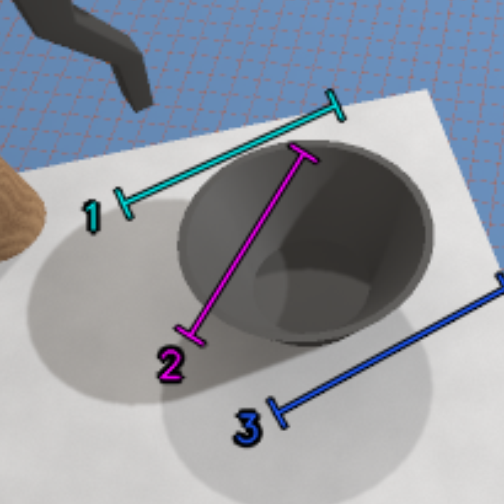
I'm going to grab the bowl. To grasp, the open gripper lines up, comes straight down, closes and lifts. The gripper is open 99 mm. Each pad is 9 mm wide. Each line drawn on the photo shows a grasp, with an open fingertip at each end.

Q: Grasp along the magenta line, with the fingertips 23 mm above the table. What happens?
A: It's held firmly, and lifts cleanly.
